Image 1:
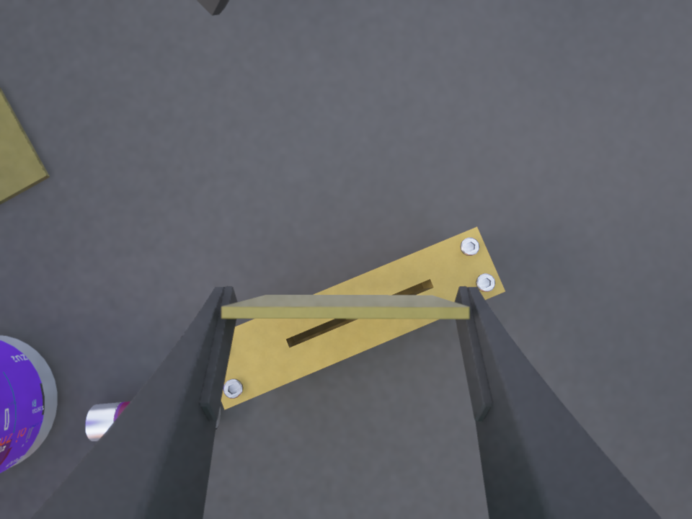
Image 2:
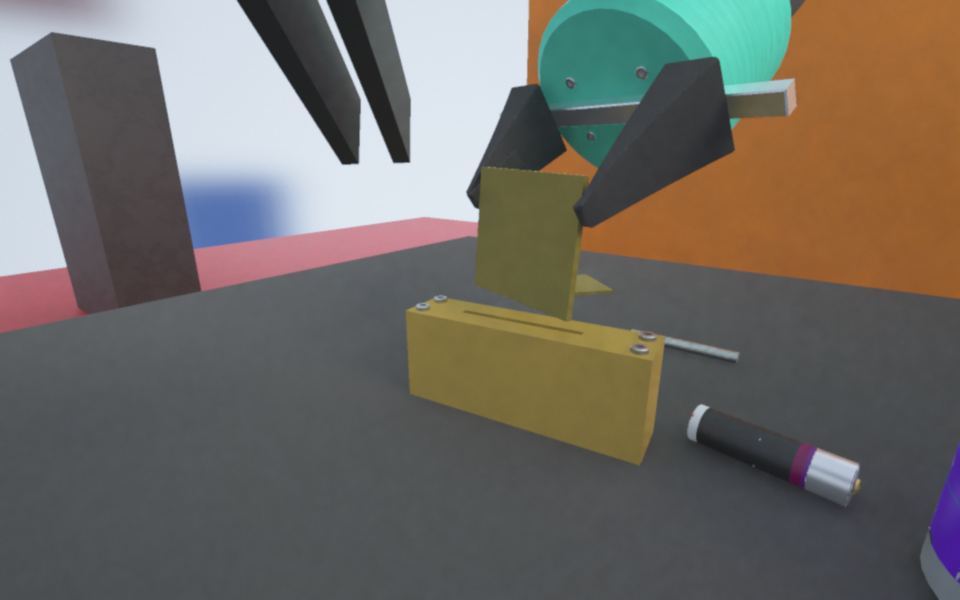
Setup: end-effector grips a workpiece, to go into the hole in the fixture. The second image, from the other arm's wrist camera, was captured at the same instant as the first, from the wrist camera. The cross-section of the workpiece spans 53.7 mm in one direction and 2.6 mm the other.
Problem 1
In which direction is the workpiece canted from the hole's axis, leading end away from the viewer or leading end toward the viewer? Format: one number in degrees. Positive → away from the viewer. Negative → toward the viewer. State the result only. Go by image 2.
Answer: -1

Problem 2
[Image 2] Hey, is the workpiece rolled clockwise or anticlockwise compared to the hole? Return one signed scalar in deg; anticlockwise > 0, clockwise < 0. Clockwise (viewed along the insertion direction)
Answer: -22

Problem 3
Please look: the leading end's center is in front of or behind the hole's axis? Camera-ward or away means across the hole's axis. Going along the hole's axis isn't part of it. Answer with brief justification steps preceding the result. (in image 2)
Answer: Leading end at [517, 300], hole at [519, 321]
Gap along the axis ≈ 11.1 mm
Pushed straight in, it lands at [516, 327]
Its miss has a component of 5.6 px toward the viewer
Scale that way ≈ 0.85 px/mm
Offset = 5.6 / 0.85 = 6.6 mm
So: in front

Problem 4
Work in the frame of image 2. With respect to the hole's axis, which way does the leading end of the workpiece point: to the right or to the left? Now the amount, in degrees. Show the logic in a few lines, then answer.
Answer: Leading end at [517, 300]
30 mm back along its center line: [524, 224]
If it were straight, that would be at [519, 224]
The difference has a component of 5.1 px to the right
At about 2.68 px/mm, that's 5.1 / 2.68 = 1.9 mm
Its back end leans asin(1.9 / 30) = 4° that way, so its leading end points to the left
So: left, 4°
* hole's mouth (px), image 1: [360, 313]
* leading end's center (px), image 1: [348, 298]
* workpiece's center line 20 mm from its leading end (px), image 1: [347, 303]
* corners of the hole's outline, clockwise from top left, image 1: [285, 339], [430, 278], [433, 287], [289, 347]
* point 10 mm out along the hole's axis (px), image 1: [361, 314]
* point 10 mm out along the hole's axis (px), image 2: [519, 298]
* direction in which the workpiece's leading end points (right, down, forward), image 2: [-0.06, 0.95, 0.29]
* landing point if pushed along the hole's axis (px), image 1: [347, 298]

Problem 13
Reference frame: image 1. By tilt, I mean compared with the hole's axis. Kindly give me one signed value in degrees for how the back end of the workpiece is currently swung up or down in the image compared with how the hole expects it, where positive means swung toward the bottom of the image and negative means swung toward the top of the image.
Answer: +3°

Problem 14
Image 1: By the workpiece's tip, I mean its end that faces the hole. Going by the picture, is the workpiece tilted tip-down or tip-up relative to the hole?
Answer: tip-up

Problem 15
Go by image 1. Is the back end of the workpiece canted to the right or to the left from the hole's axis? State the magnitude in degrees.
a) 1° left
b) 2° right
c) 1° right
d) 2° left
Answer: d

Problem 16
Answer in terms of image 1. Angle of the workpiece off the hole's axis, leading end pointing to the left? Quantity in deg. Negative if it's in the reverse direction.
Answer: -2
